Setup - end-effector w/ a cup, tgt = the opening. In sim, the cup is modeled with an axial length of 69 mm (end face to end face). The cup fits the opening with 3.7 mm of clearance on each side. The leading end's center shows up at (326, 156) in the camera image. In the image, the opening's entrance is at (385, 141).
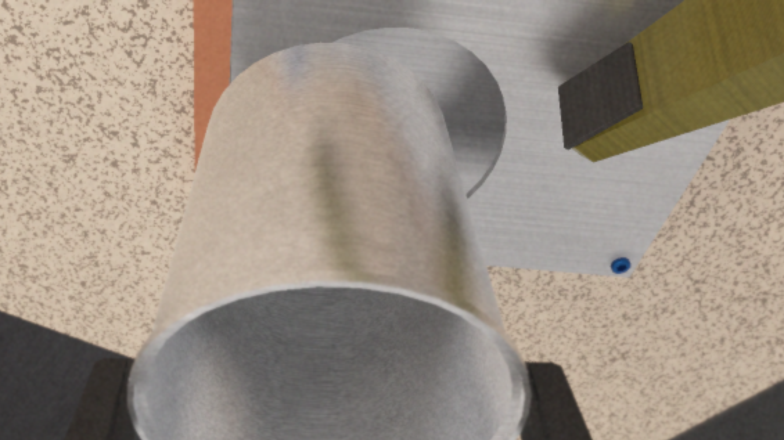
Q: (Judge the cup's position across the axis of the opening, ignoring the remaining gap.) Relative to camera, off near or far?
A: Near

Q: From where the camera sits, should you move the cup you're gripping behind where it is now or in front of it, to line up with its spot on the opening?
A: Behind

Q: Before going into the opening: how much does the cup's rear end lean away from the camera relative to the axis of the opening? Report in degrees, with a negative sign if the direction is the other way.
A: 0

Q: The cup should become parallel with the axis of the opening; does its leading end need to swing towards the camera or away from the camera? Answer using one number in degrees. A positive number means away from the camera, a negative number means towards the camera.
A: 0

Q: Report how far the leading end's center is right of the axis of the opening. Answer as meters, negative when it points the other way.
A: -0.0138

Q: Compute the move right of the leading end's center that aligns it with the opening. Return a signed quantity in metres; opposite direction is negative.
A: 0.0138

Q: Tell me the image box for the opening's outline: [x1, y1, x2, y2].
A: [266, 27, 506, 231]

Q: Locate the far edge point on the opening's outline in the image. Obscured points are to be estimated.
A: (387, 230)

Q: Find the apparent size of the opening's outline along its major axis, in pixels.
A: 242

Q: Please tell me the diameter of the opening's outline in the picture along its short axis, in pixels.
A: 200

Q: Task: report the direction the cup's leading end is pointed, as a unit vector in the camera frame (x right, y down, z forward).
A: [0.02, -0.77, 0.63]

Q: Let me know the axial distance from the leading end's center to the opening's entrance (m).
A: 0.0229

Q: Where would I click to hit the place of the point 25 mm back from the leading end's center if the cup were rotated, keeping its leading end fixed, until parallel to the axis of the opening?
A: (327, 234)

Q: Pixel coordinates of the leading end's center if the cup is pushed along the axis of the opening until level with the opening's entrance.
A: (325, 96)
